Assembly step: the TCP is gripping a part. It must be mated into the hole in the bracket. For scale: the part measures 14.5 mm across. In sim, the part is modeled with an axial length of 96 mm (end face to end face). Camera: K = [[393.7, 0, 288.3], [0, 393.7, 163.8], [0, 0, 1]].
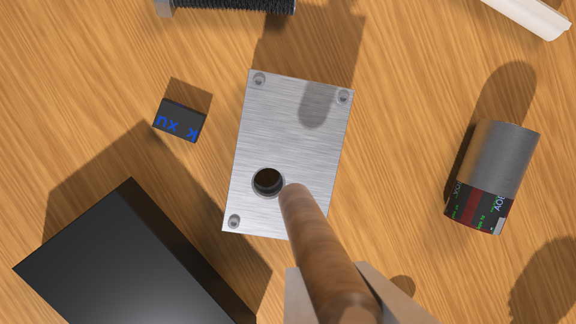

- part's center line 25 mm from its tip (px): [302, 216]
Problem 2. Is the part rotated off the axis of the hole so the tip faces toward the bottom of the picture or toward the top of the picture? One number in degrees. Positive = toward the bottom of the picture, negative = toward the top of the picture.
0.0
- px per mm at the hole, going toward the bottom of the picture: 1.9
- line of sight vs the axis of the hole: 14.3 deg
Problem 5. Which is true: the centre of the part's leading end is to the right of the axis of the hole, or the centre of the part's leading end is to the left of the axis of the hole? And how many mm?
9.7 mm right
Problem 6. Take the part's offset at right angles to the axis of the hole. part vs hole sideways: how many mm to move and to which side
9.7 mm, left
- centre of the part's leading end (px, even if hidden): [294, 197]
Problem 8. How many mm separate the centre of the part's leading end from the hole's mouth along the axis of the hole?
Hard to tell from nearly end-on: roughly 12 to 33 mm. A side view would settle it.
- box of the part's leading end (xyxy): [282, 186, 306, 209]
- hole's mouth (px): [268, 183]
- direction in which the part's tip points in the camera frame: [-0.11, -0.19, 0.98]
